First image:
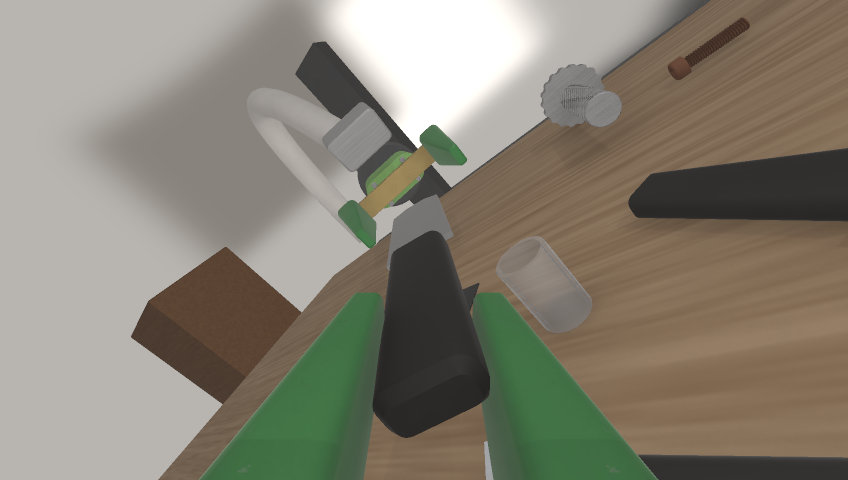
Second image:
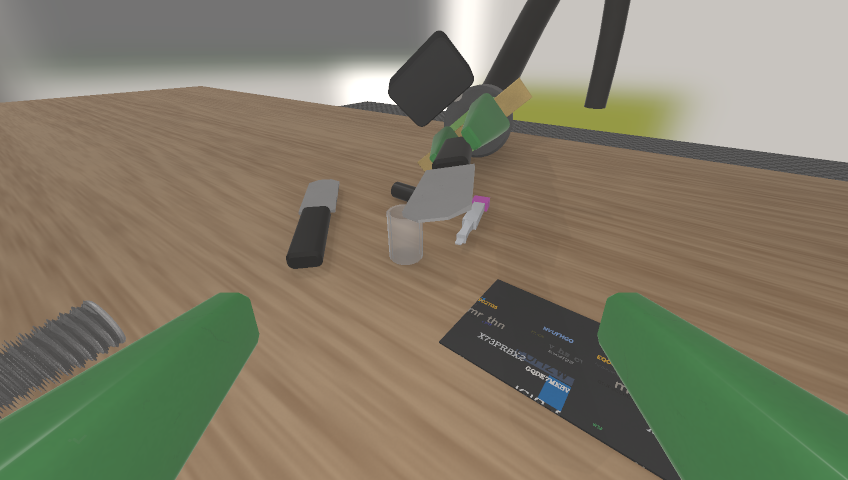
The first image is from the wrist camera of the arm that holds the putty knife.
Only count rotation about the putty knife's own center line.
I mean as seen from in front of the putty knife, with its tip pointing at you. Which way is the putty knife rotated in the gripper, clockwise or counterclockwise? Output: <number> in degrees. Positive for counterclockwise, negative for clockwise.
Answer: -30
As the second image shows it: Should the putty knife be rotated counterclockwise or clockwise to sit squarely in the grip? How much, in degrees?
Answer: 30° counterclockwise
